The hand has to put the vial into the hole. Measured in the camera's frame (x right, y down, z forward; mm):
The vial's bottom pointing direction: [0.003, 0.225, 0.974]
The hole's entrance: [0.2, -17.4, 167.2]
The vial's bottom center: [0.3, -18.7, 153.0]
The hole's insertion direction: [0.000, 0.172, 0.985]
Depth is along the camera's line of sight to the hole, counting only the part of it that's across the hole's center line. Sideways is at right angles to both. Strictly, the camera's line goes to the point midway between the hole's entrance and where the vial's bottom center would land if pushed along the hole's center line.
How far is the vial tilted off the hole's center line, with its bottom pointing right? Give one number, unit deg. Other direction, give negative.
0

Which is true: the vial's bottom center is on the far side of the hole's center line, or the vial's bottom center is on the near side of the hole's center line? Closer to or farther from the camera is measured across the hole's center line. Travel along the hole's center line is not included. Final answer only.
Near side

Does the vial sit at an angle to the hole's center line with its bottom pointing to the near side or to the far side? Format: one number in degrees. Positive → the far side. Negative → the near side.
-3
